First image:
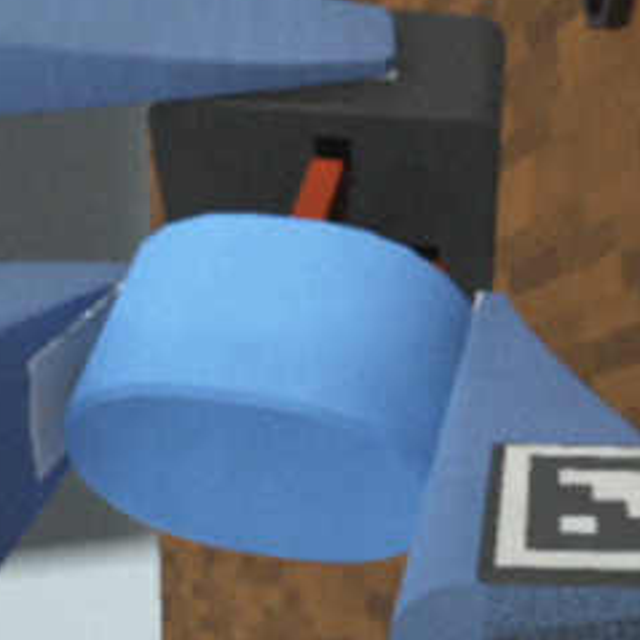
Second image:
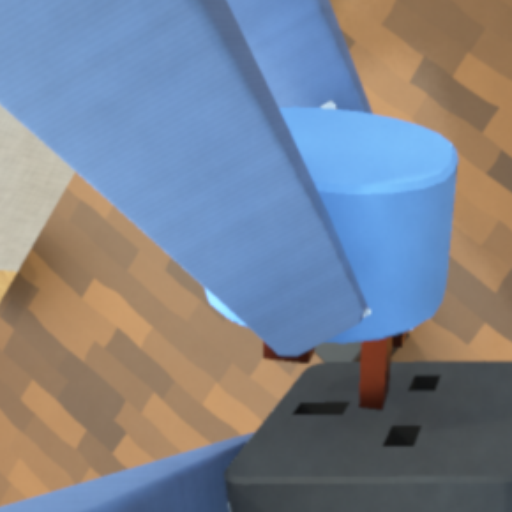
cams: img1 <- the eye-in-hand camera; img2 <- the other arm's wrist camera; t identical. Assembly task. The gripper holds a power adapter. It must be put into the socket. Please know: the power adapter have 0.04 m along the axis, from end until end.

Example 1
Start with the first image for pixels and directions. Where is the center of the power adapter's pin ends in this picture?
(339, 215)

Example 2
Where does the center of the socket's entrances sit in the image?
(335, 204)

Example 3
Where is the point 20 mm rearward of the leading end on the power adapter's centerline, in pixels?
(299, 337)

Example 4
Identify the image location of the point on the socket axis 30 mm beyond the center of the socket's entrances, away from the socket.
(300, 361)

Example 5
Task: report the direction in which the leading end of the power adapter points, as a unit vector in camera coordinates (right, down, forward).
[0.13, -0.73, 0.67]

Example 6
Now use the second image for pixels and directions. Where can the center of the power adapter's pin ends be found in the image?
(331, 362)

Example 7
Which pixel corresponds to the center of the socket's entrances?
(362, 407)

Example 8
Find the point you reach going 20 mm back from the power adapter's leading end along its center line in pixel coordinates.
(333, 260)

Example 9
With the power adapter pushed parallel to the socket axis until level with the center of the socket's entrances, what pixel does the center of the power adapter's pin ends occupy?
(337, 403)

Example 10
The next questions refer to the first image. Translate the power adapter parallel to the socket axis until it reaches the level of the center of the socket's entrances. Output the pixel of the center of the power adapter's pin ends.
(347, 177)

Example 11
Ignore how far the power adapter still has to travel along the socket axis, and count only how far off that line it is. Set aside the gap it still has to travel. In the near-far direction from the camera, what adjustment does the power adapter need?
Move it farther from the camera.

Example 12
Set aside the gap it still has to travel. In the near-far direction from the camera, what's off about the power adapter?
It's too near the camera.

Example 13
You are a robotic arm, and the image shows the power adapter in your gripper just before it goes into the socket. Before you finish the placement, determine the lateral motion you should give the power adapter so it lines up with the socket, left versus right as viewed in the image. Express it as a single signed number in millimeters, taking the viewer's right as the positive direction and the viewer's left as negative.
-0.8 mm

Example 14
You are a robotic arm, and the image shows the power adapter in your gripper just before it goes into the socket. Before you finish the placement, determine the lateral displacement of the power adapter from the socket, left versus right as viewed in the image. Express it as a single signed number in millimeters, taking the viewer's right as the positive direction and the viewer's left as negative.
+0.8 mm

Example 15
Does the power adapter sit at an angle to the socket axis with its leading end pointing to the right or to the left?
Right

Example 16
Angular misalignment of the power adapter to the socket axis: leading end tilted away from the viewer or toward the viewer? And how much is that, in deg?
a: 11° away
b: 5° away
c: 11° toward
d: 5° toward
c

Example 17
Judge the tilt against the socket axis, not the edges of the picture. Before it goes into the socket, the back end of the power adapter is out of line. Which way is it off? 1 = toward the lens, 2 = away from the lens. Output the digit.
2

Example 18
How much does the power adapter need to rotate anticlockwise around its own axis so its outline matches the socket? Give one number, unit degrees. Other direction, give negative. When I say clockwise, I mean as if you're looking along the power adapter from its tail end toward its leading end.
-3

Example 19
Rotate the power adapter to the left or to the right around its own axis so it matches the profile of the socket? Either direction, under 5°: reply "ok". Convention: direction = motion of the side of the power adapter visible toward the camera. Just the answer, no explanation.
ok
